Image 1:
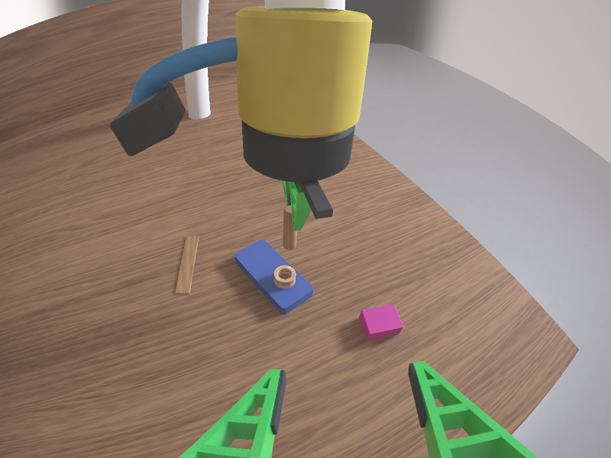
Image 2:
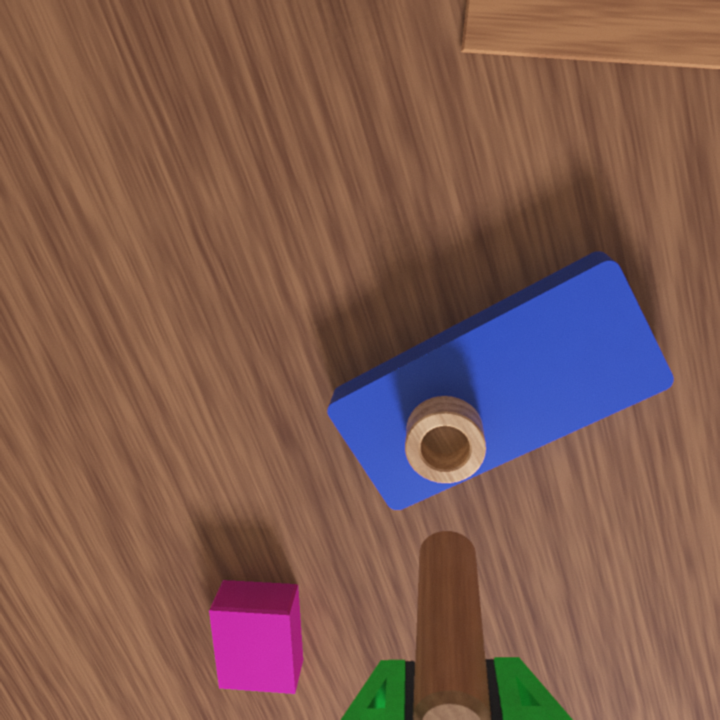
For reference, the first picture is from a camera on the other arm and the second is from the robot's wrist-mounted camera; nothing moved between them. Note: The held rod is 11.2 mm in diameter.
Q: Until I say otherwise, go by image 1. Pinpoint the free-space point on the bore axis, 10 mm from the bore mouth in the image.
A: (284, 266)
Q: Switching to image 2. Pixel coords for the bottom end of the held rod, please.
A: (447, 550)
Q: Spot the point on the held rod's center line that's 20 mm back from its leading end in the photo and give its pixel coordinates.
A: (449, 622)
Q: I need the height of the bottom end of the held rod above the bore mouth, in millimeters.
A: 36.5
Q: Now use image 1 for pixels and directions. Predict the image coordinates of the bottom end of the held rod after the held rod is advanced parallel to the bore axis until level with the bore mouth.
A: (288, 273)
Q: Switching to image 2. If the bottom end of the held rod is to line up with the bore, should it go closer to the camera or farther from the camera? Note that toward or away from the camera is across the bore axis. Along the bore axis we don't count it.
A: closer
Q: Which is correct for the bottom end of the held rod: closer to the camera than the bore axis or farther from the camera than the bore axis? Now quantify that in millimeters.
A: 3.5 mm farther
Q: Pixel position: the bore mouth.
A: (445, 448)
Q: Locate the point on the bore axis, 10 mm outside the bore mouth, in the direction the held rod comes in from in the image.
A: (445, 468)
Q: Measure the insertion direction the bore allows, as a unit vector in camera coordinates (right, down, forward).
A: [0.11, -0.35, 0.93]
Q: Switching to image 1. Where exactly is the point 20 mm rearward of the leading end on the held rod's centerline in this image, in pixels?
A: (290, 228)
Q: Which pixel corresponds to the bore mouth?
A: (284, 273)
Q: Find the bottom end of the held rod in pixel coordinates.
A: (289, 246)
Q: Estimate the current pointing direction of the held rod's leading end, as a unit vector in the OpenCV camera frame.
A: [-0.06, 0.72, 0.69]
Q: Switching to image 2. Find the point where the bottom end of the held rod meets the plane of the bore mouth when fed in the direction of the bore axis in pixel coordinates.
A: (445, 461)
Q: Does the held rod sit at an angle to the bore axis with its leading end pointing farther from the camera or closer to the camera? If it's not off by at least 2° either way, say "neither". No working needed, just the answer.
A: neither
